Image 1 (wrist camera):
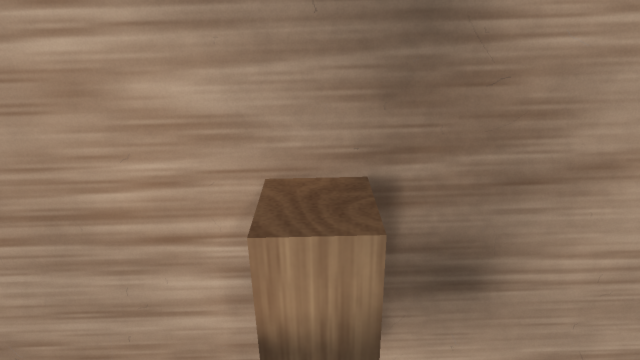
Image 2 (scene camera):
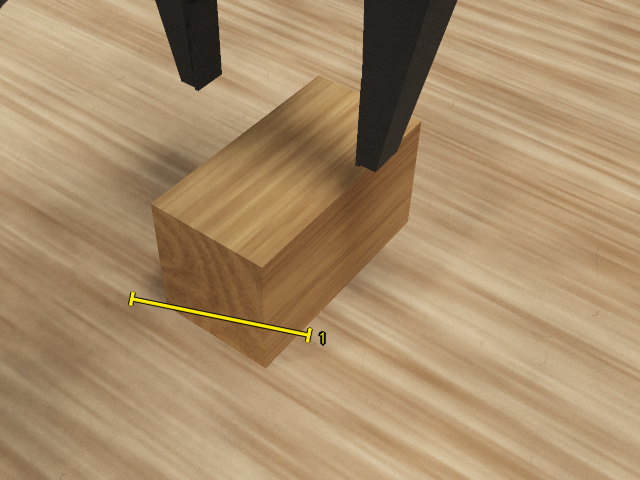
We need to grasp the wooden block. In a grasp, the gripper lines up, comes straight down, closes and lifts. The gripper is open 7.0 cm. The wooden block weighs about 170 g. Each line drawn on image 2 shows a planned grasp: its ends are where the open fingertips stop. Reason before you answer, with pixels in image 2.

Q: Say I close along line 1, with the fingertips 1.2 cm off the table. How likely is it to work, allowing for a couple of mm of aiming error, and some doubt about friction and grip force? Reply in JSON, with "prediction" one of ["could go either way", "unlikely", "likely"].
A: Open fingertips: (131, 298) and (308, 335)
Way in: clear.
The fingers overlap it by 4.4 cm from their tips.
They meet a corner or a slope.
That's too steep for friction to hold.
Answer: {"prediction": "unlikely"}
